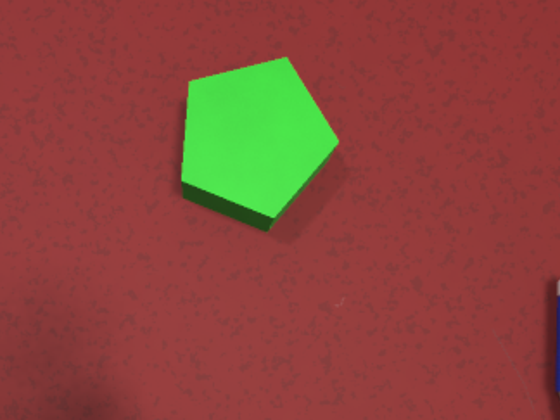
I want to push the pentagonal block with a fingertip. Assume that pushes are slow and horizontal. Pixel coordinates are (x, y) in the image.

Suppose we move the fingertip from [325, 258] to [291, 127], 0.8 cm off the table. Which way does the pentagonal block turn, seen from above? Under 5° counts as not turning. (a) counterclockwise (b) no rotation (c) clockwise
a
